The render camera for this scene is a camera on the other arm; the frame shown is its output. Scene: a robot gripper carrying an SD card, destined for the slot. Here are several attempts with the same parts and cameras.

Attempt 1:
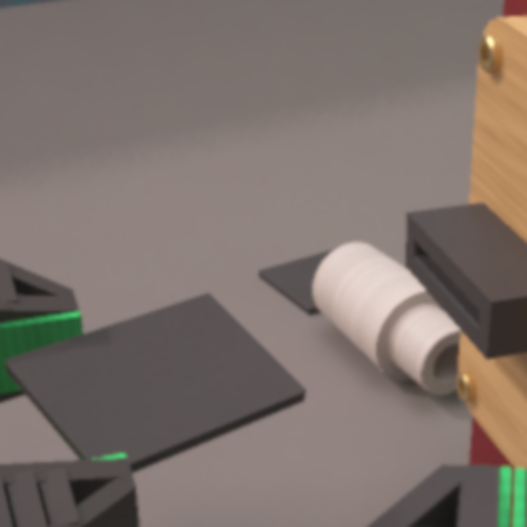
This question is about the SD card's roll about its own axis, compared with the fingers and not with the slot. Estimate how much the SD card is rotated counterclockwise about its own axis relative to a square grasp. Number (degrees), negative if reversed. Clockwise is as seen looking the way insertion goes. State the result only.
1
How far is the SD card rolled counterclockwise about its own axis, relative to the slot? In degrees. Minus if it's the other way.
-13
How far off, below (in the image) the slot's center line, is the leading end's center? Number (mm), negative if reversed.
4.5
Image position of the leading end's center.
(256, 345)
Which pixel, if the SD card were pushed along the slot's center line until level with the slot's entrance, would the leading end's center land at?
(450, 312)

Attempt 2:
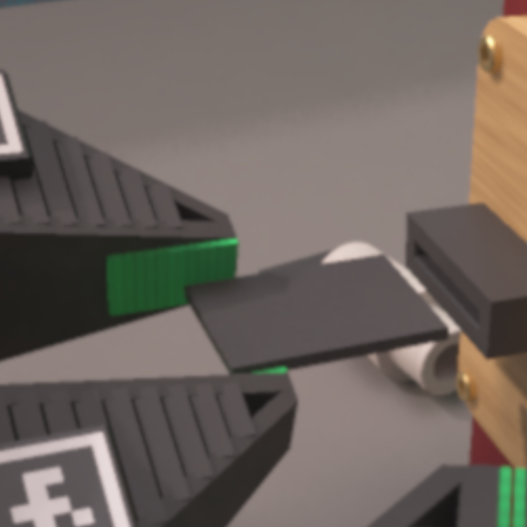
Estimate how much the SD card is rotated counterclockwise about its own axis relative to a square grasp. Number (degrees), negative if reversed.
22
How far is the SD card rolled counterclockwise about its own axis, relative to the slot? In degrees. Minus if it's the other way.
-1
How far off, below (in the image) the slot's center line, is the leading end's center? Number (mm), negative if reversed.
1.1
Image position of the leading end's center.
(415, 294)
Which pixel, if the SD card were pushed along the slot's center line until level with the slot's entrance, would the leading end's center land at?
(451, 288)

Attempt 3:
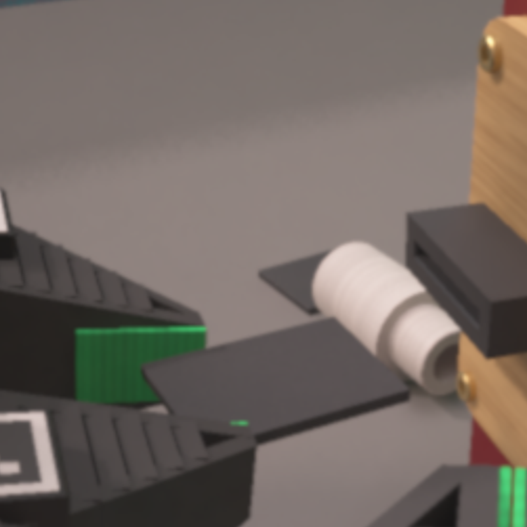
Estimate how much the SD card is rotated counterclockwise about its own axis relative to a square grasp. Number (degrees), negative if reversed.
0
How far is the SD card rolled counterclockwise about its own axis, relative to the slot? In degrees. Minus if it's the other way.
0
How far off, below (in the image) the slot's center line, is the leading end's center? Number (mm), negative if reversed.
9.2
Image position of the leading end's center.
(371, 356)
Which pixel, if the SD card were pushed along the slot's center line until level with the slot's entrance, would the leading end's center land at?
(450, 342)
